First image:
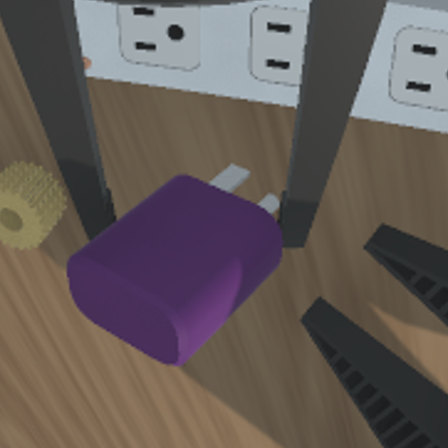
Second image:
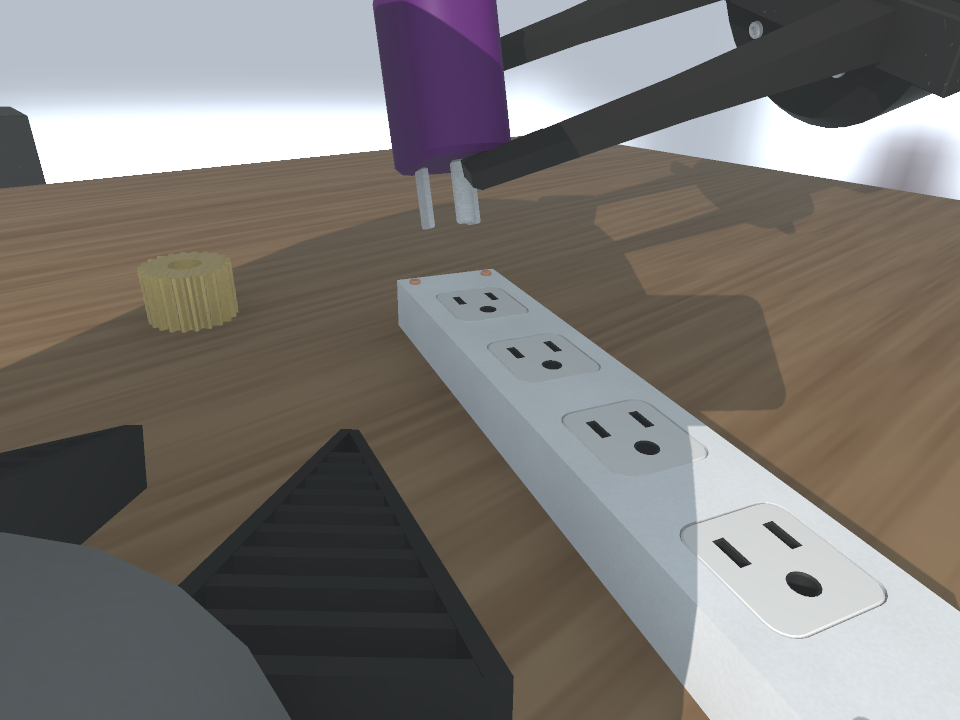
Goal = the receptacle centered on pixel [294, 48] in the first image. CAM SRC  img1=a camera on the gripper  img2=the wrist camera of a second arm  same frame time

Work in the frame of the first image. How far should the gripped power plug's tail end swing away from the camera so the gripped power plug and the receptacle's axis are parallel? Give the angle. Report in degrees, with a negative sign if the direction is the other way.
-7
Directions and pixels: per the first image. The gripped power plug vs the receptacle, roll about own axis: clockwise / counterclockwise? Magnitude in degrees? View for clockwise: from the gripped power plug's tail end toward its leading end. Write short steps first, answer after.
Across its leading end, its midline runs from (232, 183) to (280, 203)
Matched to the receptacle, that would run from (232, 183) to (280, 203)
So it's rolled about 0°
Answer: 0 deg
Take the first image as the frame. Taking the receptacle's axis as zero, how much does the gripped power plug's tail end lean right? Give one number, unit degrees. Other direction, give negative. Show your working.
Leading end at (256, 193)
50 mm back along its center line: (143, 293)
If it were straight, that would be at (203, 314)
The difference has a component of 63.5 px left
At about 4.18 px/mm, that's 63.5 / 4.18 = 15.2 mm
Its tail end leans asin(15.2 / 50) = 18° that way, so its leading end points right
Answer: -18
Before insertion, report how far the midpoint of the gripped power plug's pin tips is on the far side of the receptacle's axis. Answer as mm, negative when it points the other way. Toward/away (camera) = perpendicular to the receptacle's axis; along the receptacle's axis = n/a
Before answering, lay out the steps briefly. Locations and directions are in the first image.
The first image: leading end at (256, 193), receptacle at (294, 48)
The second image: leading end at (458, 224), receptacle at (542, 356)
Let g be the gap along the axis, d the offset away from the first image's camera, and s the offset to the right in the first image
s ≈ 7.3 mm
In the first image it looks 41.8 mm out along the axis: 0.44 g + 0.9 d - 0.03 s = 41.8
In the second image it looks 32.0 mm out along the axis: 0.9 g - 0.1 d - 0.43 s = 32.0
Solving: g = 42.0 mm, d = 26.2 mm
Answer: 26.2
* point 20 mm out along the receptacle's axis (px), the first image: (281, 76)
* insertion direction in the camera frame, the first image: [0.30, -0.56, 0.77]
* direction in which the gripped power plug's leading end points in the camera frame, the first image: [0.59, -0.48, 0.65]
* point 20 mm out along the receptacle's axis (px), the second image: (547, 293)
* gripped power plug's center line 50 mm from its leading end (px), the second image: (433, 16)
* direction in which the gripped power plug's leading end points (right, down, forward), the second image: [0.12, 0.98, 0.17]
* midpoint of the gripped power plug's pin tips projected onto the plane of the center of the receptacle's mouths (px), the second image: (456, 370)
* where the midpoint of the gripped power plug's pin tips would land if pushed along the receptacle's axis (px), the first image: (286, 121)
